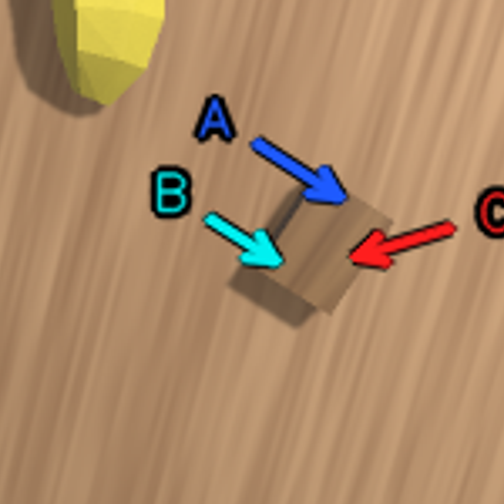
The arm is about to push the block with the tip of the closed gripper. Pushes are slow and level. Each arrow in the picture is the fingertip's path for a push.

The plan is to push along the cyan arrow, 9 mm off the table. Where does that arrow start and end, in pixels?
From (210, 219) to (275, 260)

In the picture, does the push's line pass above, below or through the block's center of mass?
Below it

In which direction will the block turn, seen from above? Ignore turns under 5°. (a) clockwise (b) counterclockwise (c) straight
b
